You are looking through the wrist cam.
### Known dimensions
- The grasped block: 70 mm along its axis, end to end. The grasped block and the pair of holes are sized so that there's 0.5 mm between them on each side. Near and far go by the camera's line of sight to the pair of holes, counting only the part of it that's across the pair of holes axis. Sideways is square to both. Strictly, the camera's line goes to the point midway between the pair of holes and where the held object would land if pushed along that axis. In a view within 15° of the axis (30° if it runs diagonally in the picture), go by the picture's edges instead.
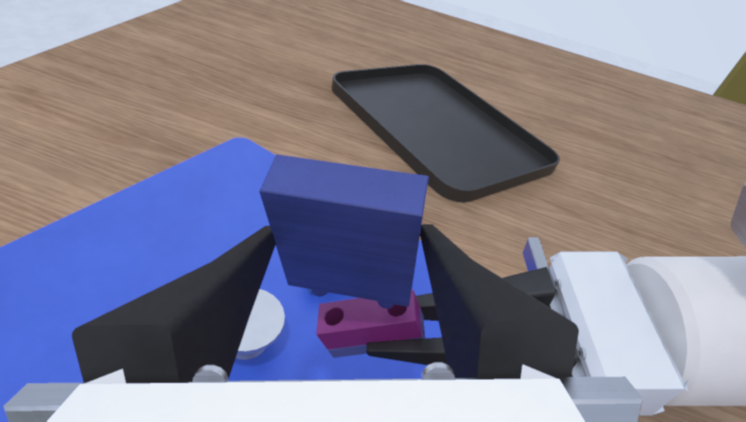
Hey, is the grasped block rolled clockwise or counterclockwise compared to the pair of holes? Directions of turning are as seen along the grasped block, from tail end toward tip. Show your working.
Across its tip, its midline runs from [311, 287] to [395, 302]
Matched to the pair of holes, that would run from [310, 295] to [395, 294]
So it's rolled about 12° clockwise
Answer: Clockwise
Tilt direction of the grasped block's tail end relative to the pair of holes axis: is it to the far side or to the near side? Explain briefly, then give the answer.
Tip at [353, 294]
50 mm back along its center line: [348, 223]
If it were straight, that would be at [309, 215]
The difference has a component of 21.5 px to the near side
At about 2.02 px/mm, that's 21.5 / 2.02 = 10.6 mm
Its tail end leans asin(10.6 / 50) = 12° that way, so its tip points to the far side
Answer: Near side
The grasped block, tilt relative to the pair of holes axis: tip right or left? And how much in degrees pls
Left, 11°
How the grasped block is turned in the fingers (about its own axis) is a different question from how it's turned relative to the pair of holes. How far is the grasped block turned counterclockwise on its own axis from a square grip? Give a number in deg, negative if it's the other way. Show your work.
Across its tip, its midline runs from [311, 287] to [395, 302]
Square in the fingers, that would run from [310, 295] to [395, 294]
So it's rolled about 12° clockwise
Answer: -12
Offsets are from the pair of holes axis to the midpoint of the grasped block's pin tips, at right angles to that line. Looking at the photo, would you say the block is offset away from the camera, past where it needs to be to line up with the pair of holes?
Yes
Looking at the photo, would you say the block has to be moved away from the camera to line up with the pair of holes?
No
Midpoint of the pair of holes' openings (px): [364, 311]
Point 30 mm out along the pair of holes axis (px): [342, 271]
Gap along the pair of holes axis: 10.6 mm
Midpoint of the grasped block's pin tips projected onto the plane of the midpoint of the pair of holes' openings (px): [360, 308]
